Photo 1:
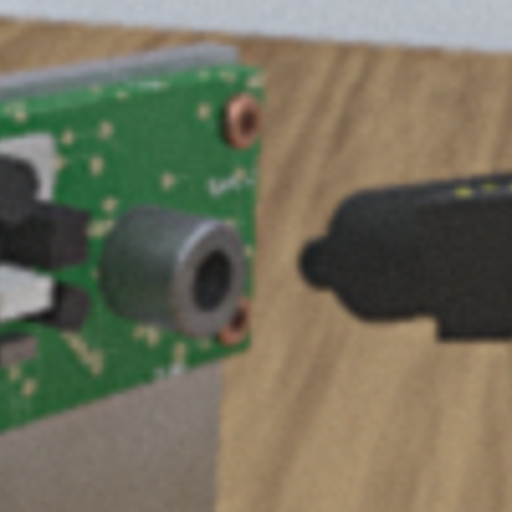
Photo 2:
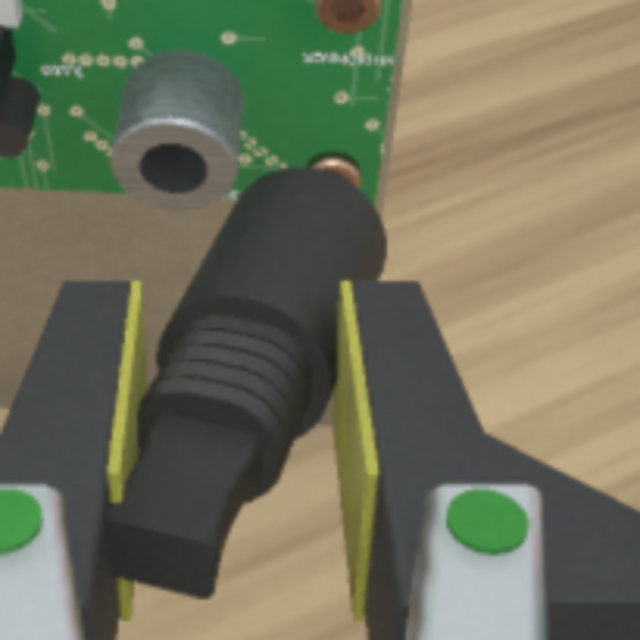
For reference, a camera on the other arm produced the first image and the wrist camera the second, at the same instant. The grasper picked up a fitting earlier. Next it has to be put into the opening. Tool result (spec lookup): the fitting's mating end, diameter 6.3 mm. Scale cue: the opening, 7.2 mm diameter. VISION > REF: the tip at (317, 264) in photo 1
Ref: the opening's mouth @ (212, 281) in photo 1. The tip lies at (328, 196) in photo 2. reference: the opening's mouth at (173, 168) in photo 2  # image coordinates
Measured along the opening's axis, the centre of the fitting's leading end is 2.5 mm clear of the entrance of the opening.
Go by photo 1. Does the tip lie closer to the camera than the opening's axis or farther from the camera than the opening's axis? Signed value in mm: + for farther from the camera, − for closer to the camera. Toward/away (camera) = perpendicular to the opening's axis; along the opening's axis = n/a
15.4
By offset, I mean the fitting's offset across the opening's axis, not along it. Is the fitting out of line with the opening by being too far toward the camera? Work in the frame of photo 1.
No
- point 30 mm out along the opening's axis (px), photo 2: (138, 408)
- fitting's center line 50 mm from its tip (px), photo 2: (172, 517)
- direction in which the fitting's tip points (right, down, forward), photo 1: [-0.60, 0.12, 0.79]
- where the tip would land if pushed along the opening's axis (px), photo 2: (328, 179)
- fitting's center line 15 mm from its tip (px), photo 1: (404, 252)
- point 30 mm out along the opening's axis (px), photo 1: (442, 341)
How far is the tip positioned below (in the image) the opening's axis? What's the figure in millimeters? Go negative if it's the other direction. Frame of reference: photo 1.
-4.7
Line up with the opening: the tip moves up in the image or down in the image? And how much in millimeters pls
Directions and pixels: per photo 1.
down, 4.7 mm
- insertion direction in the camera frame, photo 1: [-0.78, -0.17, 0.60]
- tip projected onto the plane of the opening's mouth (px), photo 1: (299, 259)
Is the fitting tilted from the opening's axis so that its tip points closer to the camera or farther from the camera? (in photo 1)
farther
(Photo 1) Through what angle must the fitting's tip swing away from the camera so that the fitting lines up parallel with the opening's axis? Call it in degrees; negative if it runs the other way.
-18
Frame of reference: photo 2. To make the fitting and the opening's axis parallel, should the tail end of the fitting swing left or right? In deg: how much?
right, 13 degrees
